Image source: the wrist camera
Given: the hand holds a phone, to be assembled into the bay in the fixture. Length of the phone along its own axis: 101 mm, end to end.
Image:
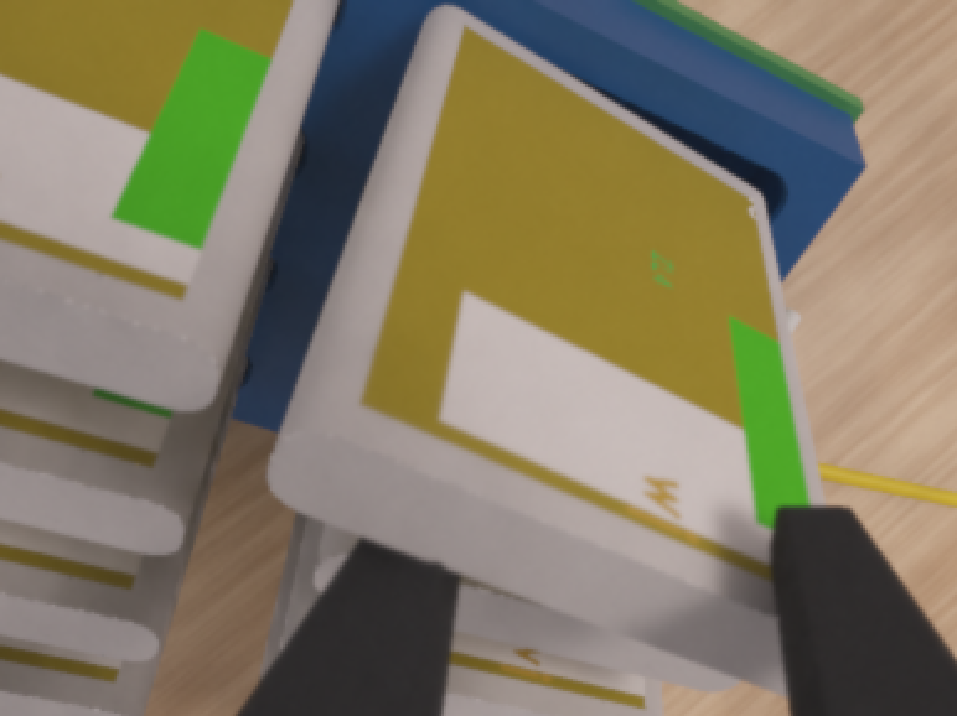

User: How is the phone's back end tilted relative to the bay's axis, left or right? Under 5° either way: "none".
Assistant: none
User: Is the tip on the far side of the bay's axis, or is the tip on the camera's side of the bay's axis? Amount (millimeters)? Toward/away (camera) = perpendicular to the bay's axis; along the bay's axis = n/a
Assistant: 2.9 mm to the camera's side
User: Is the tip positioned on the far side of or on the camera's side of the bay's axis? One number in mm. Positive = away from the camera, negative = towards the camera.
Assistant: -2.9
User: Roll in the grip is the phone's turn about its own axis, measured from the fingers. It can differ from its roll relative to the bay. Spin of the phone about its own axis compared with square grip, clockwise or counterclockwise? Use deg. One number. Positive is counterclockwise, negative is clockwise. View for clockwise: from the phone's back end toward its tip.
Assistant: -30.6
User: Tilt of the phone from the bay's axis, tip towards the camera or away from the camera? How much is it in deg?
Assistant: 5.4° away
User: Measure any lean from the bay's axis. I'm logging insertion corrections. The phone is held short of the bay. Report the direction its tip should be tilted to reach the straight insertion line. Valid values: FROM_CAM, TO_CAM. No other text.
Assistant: TO_CAM
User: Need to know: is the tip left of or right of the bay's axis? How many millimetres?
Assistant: 2.5 mm left
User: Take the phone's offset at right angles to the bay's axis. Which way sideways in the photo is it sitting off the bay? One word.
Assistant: left
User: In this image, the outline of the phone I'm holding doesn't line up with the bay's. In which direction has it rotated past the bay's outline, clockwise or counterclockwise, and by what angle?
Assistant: Clockwise, 4.5°.
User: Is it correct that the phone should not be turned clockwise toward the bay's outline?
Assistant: Yes
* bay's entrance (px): (616, 138)
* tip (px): (601, 132)
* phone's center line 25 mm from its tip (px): (600, 206)
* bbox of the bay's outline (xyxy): [431, 31, 783, 227]
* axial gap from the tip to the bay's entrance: 3.4 mm
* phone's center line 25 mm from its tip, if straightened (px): (604, 221)
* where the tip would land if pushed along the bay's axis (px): (601, 121)
